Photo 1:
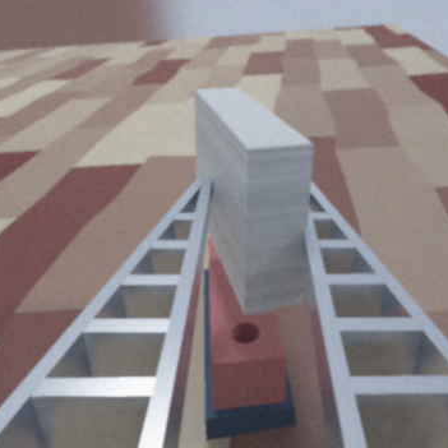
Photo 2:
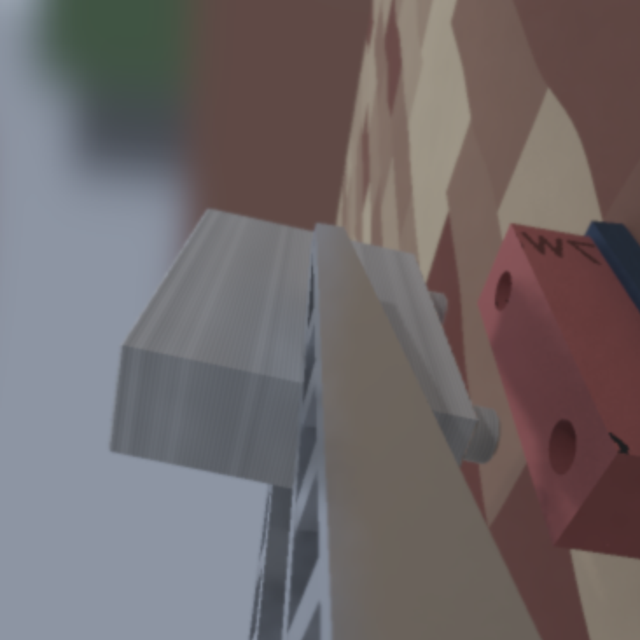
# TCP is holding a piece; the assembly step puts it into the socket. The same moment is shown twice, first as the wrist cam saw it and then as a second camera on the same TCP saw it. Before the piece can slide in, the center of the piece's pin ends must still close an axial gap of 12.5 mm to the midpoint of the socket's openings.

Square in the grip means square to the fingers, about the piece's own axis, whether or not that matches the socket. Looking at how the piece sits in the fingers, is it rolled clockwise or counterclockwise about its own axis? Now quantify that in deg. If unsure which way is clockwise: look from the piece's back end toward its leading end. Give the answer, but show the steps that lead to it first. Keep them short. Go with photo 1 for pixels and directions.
Across its leading end, its midline runs from (228, 265) to (251, 261)
Square in the fingers, that would run from (228, 263) to (251, 263)
So it's rolled about 18° counterclockwise
So: Counterclockwise, 18°
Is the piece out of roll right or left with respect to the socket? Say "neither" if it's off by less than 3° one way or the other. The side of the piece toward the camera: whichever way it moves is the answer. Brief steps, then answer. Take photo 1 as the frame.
Across its leading end, its midline runs from (228, 265) to (251, 261)
Matched to the socket, that would run from (228, 264) to (251, 263)
So it's rolled about 12° right
So: Right
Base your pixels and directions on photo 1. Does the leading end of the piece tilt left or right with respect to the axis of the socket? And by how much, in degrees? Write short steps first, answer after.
Leading end at (239, 263)
30 mm back along its center line: (241, 174)
If it were straight, that would be at (238, 176)
The difference has a component of 3.3 px right
At about 3.46 px/mm, that's 3.3 / 3.46 = 1.0 mm
Its back end leans asin(1.0 / 30) = 2° that way, so its leading end points left
So: Left, 2°
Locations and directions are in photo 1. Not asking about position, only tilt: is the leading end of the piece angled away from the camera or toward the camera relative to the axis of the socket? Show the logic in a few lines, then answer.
Leading end at (239, 263)
30 mm back along its center line: (241, 174)
If it were straight, that would be at (238, 176)
The difference has a component of 1.7 px away from the camera
At about 1.48 px/mm, that's 1.7 / 1.48 = 1.1 mm
Its back end leans asin(1.1 / 30) = 2° that way, so its leading end points toward the camera
So: Toward
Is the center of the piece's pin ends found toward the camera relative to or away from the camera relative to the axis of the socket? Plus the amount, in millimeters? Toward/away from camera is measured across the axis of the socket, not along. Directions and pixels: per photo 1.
Toward, 4.9 mm
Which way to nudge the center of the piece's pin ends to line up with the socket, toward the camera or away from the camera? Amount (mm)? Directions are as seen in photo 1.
Away, 4.9 mm
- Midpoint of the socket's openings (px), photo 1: (239, 286)
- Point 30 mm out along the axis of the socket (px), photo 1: (238, 206)
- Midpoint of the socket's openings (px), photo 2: (528, 357)
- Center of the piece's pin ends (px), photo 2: (462, 364)
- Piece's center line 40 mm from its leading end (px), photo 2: (224, 313)
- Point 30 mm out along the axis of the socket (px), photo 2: (357, 329)
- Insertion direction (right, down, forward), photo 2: [0.98, 0.16, 0.06]
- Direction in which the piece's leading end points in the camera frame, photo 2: [0.98, 0.21, 0.05]
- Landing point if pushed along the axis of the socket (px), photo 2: (534, 376)
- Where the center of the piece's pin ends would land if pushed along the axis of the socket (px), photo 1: (240, 296)
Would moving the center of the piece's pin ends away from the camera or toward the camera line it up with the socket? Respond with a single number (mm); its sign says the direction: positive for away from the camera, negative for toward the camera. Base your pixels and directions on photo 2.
3.8
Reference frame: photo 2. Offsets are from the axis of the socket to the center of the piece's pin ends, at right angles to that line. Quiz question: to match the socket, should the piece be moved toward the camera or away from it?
Away from it
